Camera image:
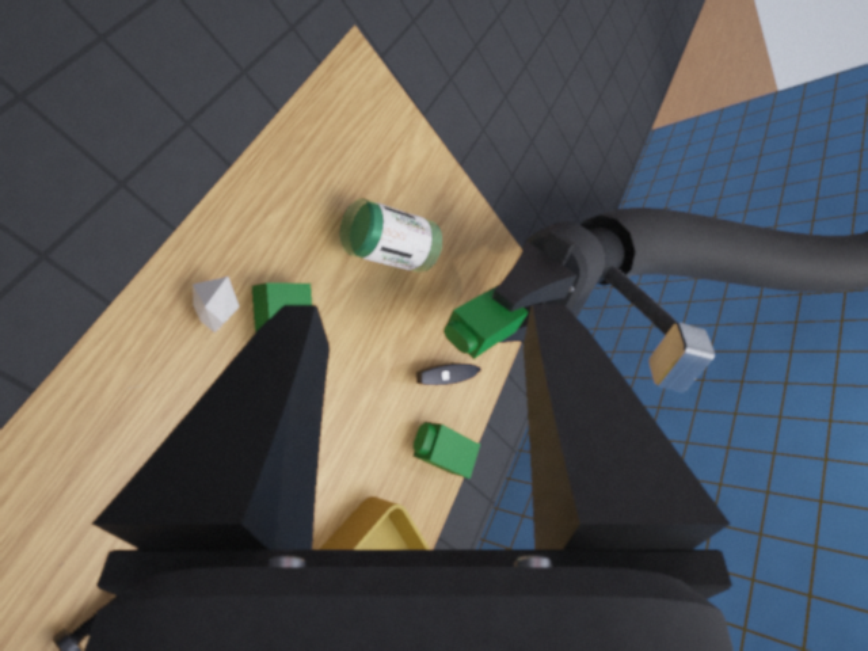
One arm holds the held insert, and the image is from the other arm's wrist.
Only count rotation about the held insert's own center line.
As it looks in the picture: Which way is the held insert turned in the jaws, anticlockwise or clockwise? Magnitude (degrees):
6 degrees clockwise
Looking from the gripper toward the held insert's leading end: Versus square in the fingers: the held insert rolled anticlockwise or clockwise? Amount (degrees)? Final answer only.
6 degrees anticlockwise
